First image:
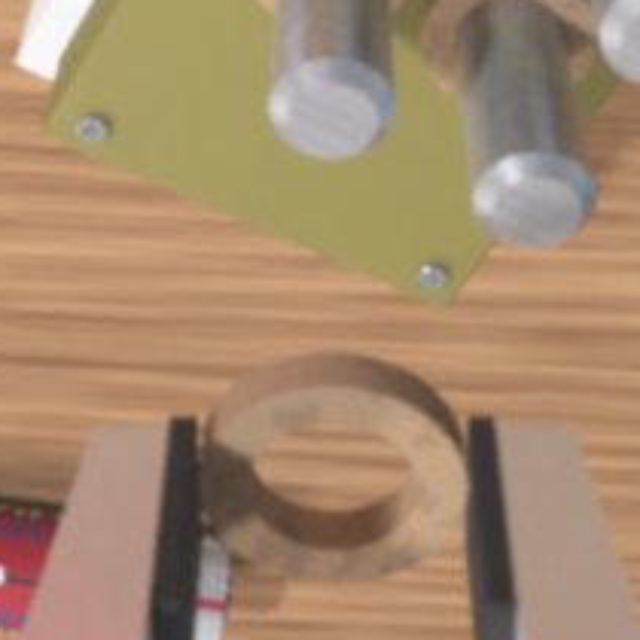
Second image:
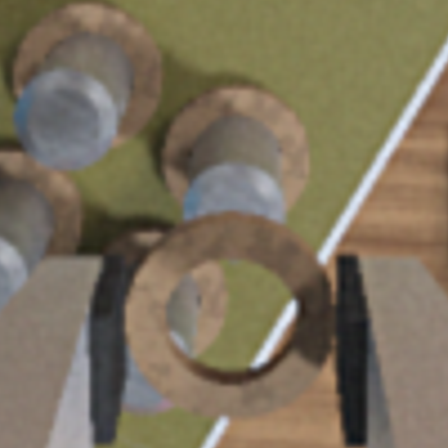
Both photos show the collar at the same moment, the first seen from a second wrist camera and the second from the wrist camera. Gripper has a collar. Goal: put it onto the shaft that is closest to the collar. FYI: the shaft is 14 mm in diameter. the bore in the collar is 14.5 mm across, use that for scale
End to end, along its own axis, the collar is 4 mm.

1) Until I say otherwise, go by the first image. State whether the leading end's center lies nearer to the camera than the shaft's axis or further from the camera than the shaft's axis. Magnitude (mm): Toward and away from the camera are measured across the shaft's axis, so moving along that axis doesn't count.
further, 1 mm
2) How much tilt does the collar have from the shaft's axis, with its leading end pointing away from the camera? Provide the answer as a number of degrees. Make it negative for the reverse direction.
2
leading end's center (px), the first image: (332, 449)
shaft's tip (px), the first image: (332, 120)
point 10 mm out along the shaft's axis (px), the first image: (333, 180)
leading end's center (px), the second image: (230, 309)
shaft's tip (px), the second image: (233, 216)
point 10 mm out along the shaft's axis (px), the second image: (232, 236)
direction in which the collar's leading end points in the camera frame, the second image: [0.04, -0.29, 0.96]
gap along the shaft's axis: 44 mm
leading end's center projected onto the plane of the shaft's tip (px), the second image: (235, 206)
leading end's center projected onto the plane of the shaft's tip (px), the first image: (331, 130)
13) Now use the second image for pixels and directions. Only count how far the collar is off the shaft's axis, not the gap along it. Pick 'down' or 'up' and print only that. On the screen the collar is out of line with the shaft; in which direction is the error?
up
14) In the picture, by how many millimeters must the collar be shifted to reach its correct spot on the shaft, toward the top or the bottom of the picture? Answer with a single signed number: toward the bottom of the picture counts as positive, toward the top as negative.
+1 mm
